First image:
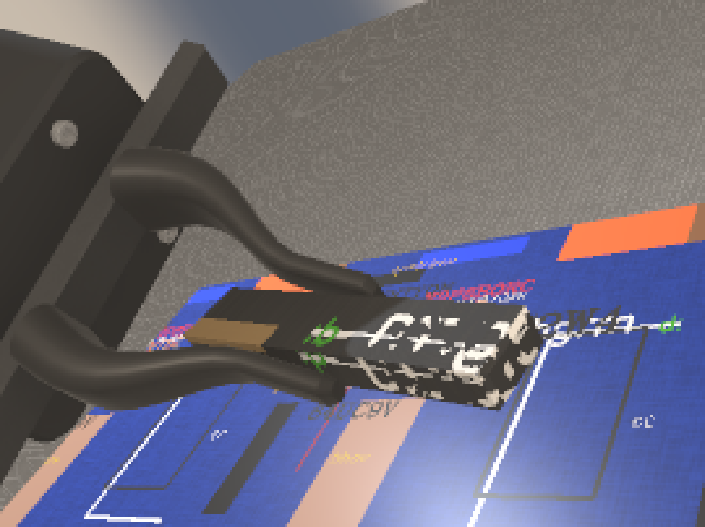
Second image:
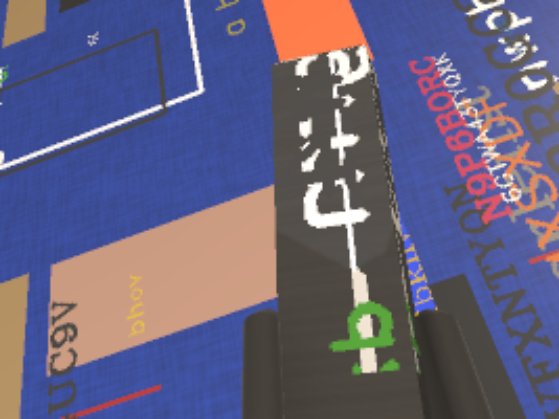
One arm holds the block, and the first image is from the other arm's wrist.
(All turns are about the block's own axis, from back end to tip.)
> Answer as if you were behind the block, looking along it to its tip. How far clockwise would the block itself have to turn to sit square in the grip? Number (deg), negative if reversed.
+19
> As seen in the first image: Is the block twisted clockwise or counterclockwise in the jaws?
clockwise
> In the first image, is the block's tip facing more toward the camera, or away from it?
toward
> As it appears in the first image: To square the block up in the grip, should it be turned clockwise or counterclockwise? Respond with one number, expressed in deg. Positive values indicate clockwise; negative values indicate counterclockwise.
-19
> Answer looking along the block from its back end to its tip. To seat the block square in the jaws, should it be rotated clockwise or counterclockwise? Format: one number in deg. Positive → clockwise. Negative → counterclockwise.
+19
